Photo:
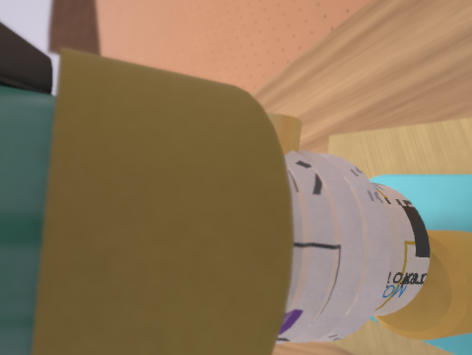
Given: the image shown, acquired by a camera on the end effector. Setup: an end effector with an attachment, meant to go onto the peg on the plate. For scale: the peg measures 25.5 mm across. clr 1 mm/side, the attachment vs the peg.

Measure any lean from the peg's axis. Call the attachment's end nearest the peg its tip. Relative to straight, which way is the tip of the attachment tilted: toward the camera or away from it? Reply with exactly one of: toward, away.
toward
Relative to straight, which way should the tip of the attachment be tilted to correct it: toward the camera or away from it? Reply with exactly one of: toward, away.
away
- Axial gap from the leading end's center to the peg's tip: 8.5 mm
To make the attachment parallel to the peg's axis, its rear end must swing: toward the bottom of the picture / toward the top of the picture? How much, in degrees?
Down, 3 deg
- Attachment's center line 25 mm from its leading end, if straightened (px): x=278, y=248
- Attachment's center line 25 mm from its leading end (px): x=273, y=241
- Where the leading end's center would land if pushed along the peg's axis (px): x=386, y=247
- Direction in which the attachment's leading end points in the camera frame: [0.94, 0.09, 0.32]
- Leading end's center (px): x=362, y=247
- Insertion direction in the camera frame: [0.93, 0.05, 0.38]
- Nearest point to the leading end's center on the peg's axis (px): x=374, y=285
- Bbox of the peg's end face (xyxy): [358, 237, 451, 331]
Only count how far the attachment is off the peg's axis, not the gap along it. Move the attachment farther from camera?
No
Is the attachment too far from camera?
Yes
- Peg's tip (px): x=399, y=283
